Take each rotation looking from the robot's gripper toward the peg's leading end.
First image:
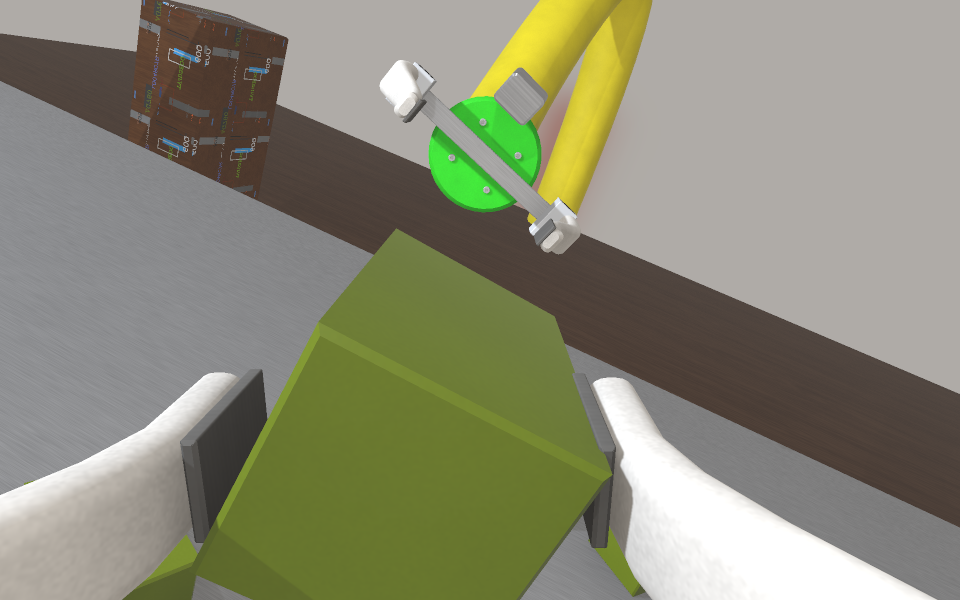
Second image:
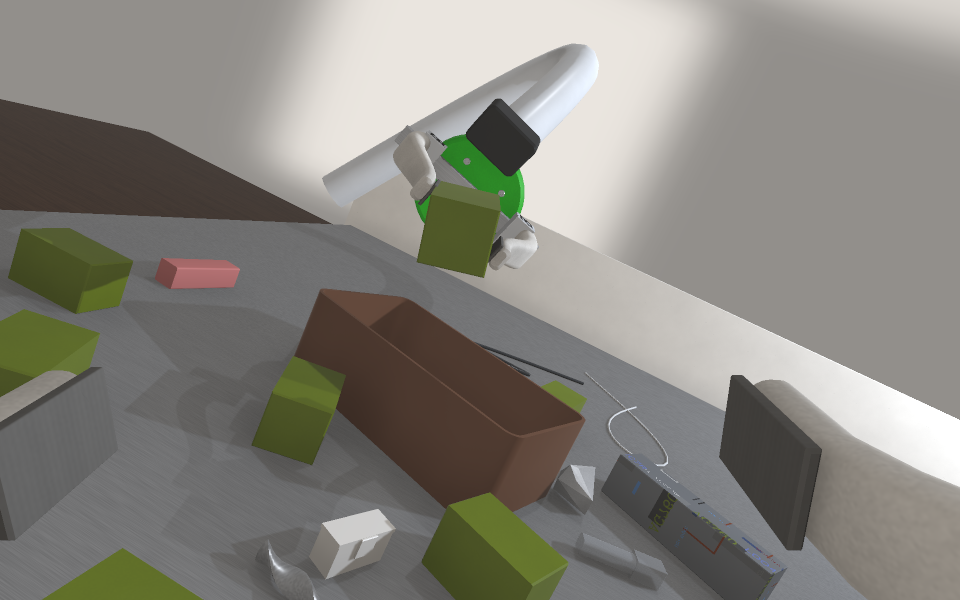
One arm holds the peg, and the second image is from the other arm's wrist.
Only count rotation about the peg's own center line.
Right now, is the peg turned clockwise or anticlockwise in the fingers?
clockwise
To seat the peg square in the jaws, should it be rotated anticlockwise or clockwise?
anticlockwise
